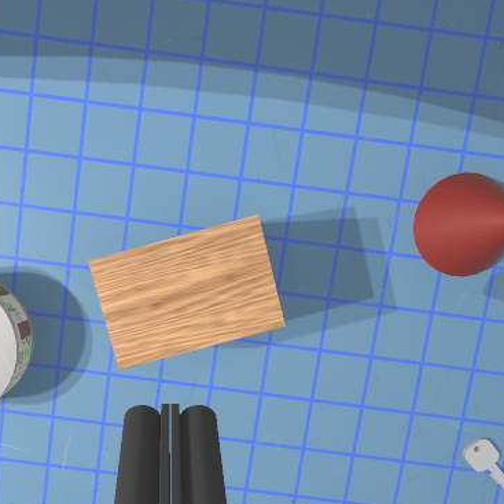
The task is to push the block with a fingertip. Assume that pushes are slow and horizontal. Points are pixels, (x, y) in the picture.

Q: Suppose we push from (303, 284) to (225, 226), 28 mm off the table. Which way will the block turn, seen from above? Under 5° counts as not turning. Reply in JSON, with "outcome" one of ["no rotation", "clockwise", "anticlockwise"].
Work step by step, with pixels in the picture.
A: In the picture, it goes mostly left.
The center of mass is at (185, 289).
The push's line passes above the center of mass.
Pushing left, above the center of mass, turns it counterclockwise.
Answer: {"outcome": "anticlockwise"}
